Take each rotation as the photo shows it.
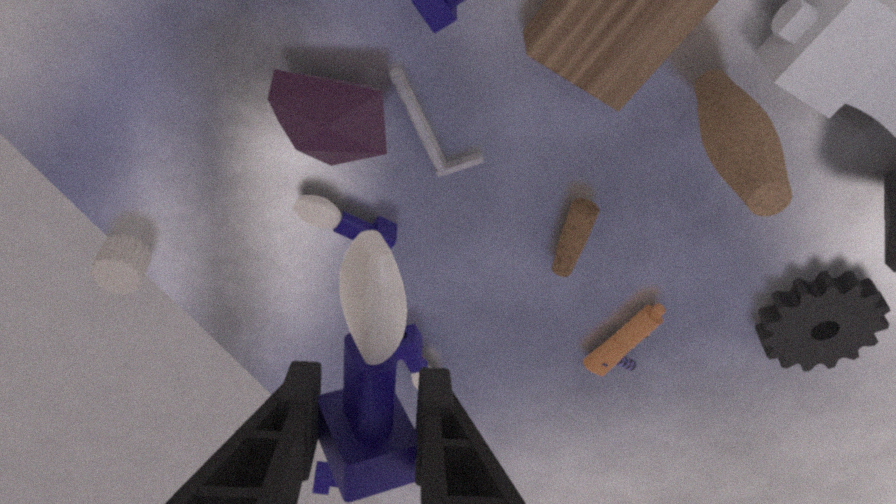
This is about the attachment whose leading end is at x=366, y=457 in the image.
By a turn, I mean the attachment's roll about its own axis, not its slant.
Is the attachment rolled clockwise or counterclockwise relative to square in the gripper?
counterclockwise

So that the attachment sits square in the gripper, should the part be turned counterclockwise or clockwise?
clockwise
